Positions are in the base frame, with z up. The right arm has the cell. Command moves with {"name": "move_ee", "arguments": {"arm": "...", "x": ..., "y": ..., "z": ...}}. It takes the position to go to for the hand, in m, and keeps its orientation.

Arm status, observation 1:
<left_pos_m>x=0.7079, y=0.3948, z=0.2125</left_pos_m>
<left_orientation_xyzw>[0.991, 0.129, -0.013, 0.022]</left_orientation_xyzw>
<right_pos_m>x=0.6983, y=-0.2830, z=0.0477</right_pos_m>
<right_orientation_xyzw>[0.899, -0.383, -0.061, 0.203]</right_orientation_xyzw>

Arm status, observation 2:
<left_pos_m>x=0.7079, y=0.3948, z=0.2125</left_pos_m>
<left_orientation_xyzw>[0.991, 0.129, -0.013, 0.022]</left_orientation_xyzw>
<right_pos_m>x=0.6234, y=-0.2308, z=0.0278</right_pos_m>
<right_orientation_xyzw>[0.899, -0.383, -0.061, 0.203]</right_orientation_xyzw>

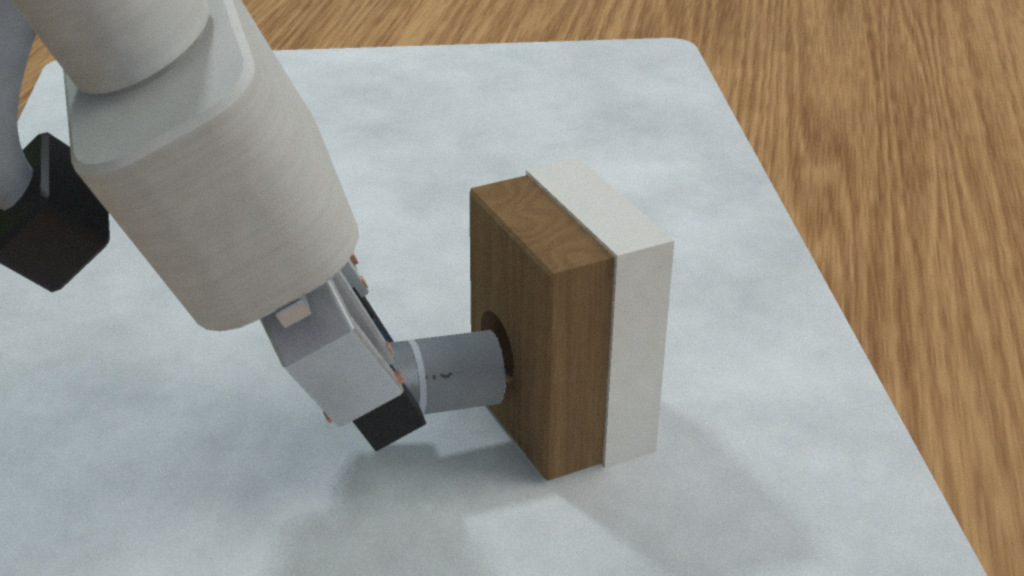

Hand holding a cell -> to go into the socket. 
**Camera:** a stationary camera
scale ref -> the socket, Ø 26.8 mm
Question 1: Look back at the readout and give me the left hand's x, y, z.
x=0.7079, y=0.3948, z=0.2125
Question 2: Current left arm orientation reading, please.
[0.991, 0.129, -0.013, 0.022]
